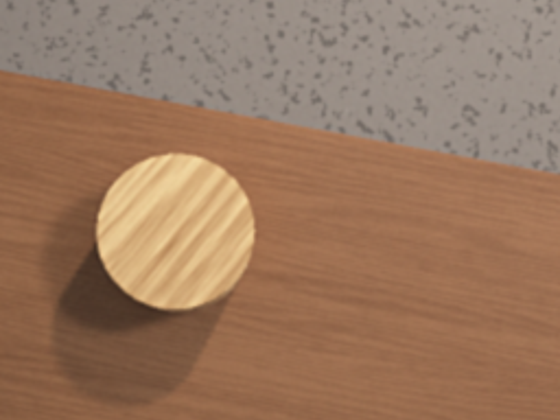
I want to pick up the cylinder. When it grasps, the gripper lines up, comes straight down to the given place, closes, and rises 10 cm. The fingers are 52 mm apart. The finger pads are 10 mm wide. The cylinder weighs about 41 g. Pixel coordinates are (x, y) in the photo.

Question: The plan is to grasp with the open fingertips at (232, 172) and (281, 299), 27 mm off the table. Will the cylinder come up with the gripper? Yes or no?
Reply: No
